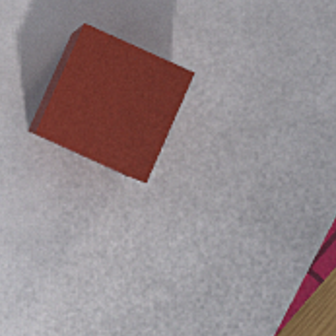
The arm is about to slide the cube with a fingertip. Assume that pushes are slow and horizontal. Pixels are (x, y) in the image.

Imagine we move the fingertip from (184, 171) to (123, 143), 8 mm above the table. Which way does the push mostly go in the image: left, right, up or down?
left

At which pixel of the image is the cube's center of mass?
(106, 103)

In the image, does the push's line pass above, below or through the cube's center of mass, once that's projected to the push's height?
Below it

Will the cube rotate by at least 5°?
Yes
